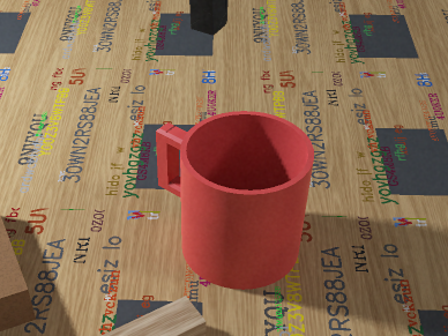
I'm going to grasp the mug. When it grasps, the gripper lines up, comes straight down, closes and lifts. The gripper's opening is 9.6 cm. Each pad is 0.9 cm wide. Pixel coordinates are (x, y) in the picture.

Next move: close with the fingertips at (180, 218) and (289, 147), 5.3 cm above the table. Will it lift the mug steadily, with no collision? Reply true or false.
true
